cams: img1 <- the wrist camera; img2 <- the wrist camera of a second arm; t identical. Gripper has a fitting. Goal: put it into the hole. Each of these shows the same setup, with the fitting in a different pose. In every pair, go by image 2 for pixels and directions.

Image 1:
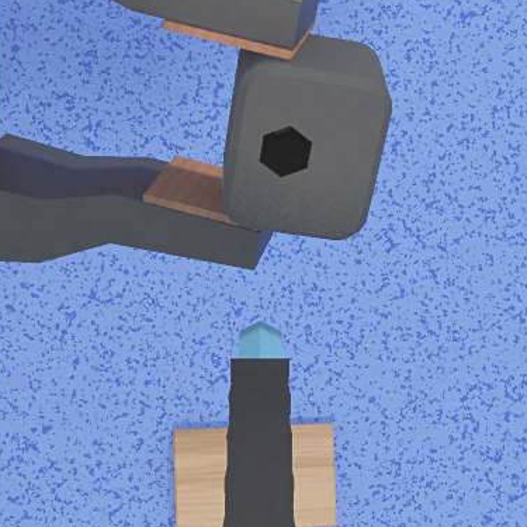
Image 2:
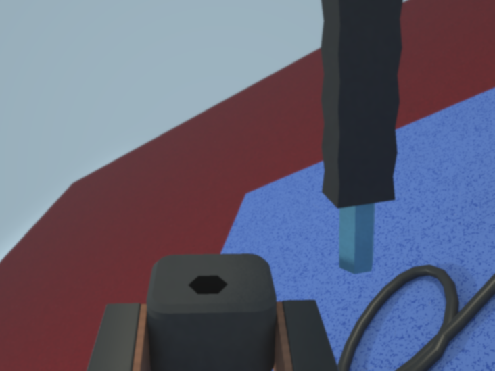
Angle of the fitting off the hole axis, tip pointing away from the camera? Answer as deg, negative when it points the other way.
2
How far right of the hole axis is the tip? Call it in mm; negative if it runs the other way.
31.6
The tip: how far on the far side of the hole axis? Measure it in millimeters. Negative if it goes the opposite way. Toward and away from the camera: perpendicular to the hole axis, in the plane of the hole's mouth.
6.0
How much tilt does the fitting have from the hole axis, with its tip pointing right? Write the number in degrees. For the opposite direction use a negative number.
4
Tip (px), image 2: (356, 265)
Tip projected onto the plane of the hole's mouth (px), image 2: (355, 278)
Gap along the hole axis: 3.4 mm

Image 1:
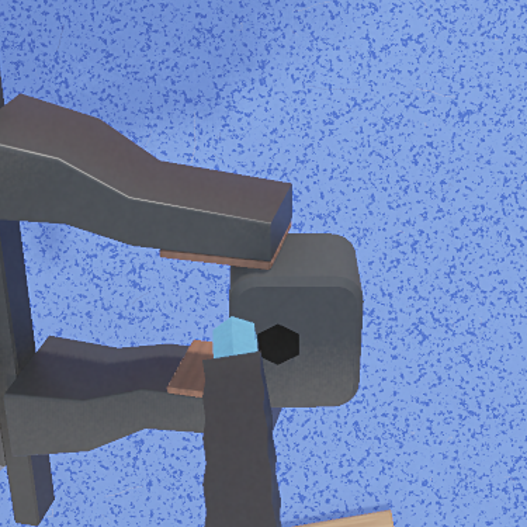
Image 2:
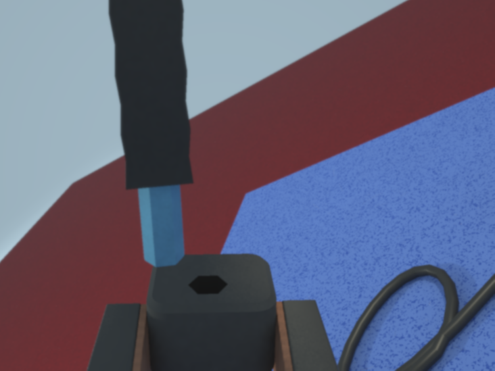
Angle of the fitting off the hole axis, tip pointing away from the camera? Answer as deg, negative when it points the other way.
-2
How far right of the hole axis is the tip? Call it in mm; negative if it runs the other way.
-8.7
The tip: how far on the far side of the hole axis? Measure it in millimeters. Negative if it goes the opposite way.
-6.8
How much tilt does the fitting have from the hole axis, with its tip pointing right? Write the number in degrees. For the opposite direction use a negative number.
2
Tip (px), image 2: (164, 258)
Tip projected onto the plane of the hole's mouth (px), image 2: (166, 304)
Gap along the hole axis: 10.5 mm

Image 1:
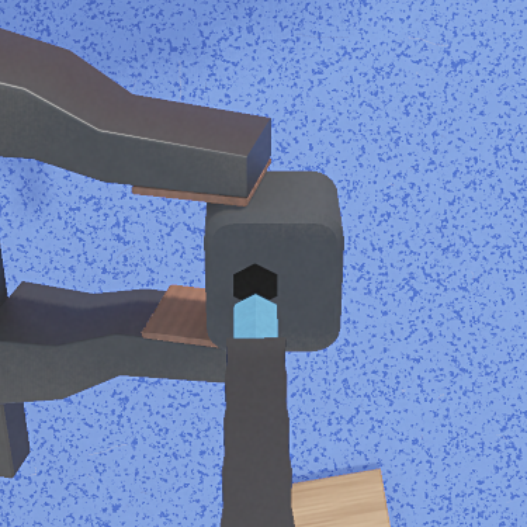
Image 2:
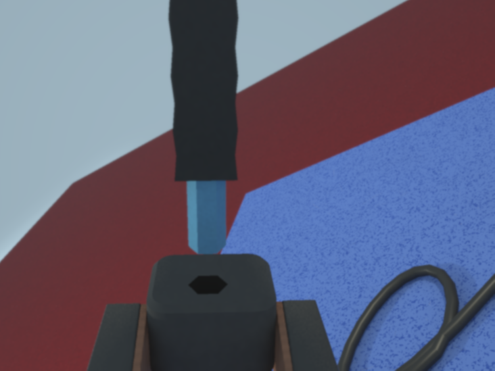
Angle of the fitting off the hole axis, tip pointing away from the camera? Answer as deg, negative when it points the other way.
0
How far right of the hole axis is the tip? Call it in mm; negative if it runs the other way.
0.0
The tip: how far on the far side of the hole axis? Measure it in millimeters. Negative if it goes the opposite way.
0.0
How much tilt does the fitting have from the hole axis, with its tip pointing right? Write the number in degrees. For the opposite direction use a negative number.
0
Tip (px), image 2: (207, 246)
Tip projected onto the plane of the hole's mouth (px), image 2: (208, 284)
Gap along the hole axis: 9.1 mm
